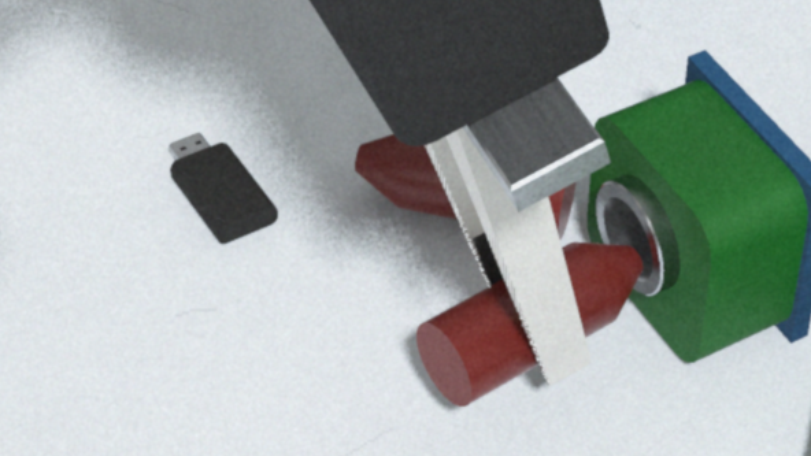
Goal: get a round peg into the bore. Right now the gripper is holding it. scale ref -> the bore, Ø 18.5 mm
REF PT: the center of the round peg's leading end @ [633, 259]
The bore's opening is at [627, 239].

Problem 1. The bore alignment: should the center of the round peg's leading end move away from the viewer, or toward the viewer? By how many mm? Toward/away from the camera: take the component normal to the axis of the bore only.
away, 1.6 mm
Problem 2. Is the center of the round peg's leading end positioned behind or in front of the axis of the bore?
in front
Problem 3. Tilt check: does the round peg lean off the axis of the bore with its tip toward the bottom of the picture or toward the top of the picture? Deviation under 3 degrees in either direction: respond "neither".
up
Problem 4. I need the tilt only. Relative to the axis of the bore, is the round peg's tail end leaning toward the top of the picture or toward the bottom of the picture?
down
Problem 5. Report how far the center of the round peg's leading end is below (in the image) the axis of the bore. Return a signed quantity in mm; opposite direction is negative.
4.2
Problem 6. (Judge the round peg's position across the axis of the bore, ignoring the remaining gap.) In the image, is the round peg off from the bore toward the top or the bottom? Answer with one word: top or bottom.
bottom
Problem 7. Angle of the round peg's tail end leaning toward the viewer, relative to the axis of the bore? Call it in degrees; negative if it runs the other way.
4
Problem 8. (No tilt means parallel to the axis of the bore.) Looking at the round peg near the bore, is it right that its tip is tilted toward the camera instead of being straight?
No
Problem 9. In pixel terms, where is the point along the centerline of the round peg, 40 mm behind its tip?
[474, 347]
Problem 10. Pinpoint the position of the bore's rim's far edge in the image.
[611, 246]
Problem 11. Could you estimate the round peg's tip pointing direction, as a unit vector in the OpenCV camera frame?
[0.77, -0.39, 0.50]
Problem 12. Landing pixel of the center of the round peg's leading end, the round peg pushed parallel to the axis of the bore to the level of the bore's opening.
[638, 257]
